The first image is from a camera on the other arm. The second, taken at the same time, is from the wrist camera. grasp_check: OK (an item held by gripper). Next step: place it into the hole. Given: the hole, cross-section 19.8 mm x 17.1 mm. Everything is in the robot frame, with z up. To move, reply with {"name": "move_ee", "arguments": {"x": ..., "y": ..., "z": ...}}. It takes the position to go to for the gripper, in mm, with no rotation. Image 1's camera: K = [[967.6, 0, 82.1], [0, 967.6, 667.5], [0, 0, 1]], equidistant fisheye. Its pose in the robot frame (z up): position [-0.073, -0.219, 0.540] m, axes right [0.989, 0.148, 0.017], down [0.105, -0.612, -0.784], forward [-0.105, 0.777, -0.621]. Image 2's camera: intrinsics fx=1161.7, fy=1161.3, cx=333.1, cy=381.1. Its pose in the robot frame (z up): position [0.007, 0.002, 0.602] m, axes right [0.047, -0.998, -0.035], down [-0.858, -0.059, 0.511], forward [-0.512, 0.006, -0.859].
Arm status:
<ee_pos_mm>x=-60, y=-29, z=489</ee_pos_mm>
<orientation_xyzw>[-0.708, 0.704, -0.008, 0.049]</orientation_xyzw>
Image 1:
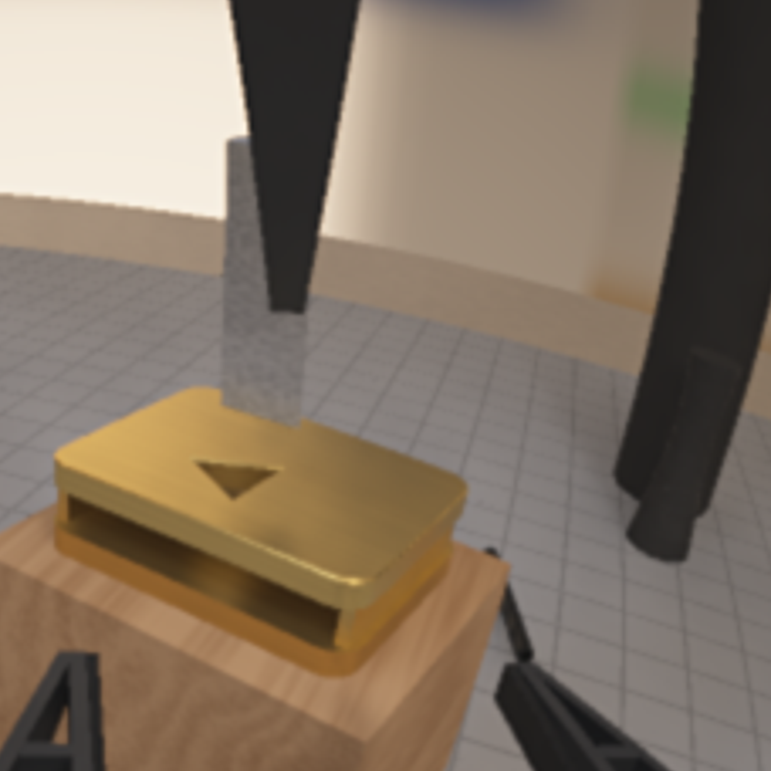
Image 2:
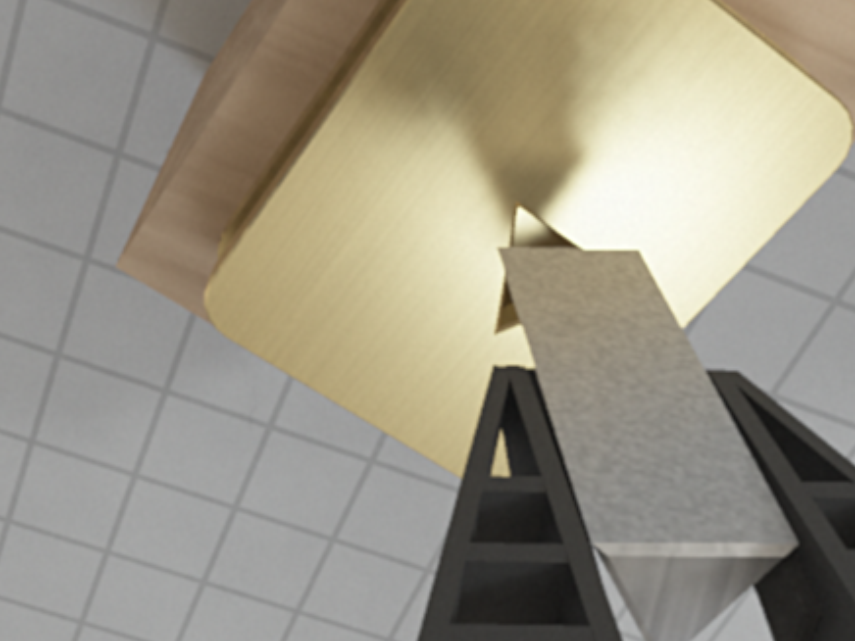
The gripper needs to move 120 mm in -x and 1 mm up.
{"name": "move_ee", "arguments": {"x": -180, "y": -29, "z": 490}}
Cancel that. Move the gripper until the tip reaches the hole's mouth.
{"name": "move_ee", "arguments": {"x": -66, "y": -30, "z": 473}}
